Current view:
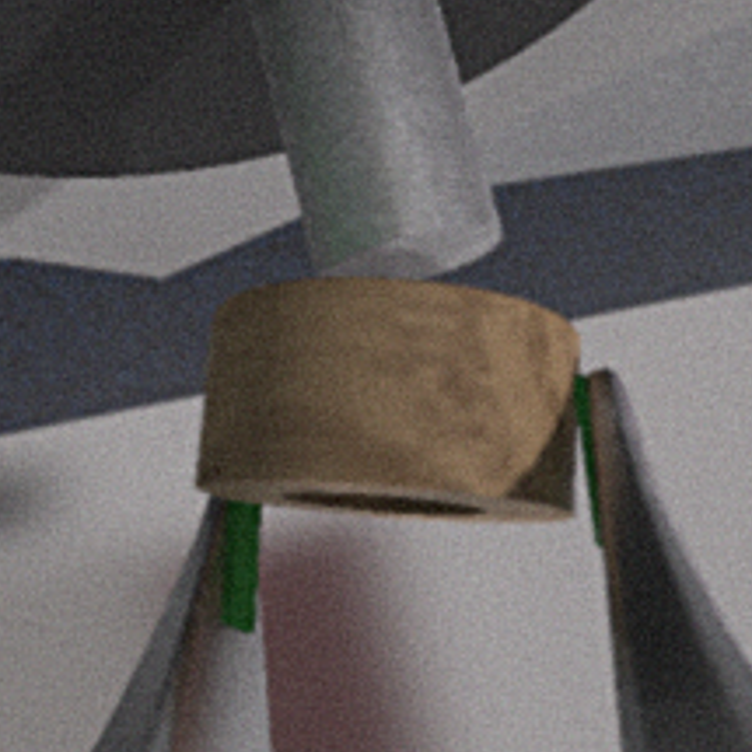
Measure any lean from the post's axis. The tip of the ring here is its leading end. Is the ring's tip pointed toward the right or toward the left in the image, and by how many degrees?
Toward the right, 18°

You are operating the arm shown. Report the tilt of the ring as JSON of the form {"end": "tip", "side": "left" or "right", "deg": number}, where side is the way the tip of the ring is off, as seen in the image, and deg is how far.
{"end": "tip", "side": "right", "deg": 18}

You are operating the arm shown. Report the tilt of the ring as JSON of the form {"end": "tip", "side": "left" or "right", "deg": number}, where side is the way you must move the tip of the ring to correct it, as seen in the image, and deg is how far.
{"end": "tip", "side": "left", "deg": 18}

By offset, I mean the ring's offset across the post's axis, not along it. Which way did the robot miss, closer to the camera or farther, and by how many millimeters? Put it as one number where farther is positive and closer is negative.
+4 mm

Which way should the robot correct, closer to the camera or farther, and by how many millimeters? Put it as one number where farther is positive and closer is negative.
-4 mm

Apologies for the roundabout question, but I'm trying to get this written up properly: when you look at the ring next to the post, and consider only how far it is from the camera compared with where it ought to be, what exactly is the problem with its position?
It's too far from the camera

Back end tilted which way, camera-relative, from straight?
Toward the camera.

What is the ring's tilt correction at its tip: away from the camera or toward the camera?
The tip needs 6° toward the camera.

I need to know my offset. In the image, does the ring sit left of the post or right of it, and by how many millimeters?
Left of it, 3 mm

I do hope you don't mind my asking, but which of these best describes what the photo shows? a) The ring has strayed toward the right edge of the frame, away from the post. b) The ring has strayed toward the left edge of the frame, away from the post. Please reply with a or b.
b
